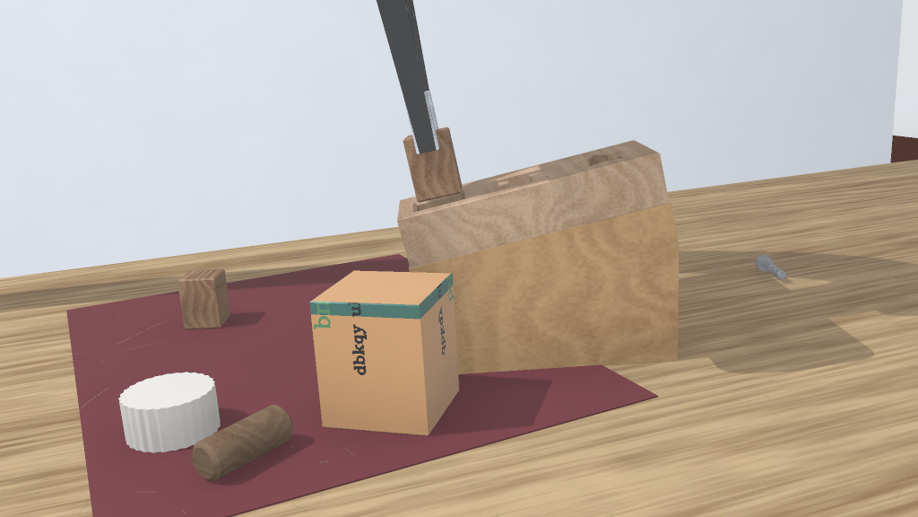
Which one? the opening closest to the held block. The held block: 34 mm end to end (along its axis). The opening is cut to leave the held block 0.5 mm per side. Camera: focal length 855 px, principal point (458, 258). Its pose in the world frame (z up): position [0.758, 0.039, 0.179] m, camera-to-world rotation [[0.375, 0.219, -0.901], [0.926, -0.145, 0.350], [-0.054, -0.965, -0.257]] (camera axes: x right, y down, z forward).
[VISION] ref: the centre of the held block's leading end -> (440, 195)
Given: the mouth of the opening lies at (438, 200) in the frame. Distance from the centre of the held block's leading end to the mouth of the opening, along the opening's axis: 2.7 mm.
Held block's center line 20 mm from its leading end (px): (432, 158)
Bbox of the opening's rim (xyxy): [416, 190, 461, 210]
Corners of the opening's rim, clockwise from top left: (416, 201), (459, 190), (461, 199), (416, 210)
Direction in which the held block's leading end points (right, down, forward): [0.22, 0.96, 0.20]
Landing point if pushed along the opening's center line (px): (441, 199)
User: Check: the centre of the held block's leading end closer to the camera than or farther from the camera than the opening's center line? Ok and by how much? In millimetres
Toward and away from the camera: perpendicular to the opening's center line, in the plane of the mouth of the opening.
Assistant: Unclear from this view: somewhere between 6.0 mm closer and 6.0 mm farther. I'd look again from closer, or from another side.
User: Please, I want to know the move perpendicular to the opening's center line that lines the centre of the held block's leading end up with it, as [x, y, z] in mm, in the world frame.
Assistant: [-0.9, -1.5, -0.3]
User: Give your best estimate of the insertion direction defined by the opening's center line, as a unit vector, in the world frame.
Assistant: [0.06, 0.18, -0.98]
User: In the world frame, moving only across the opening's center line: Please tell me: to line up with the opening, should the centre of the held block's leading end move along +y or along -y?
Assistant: -y
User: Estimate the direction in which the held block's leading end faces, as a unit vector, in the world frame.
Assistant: [0.11, 0.13, -0.98]
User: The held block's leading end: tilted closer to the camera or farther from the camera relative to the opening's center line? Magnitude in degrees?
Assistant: Closer, 3 deg
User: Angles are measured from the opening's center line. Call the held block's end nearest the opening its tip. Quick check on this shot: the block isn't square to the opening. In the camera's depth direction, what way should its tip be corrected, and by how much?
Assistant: Away from the camera, 3°
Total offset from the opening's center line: 1.8 mm
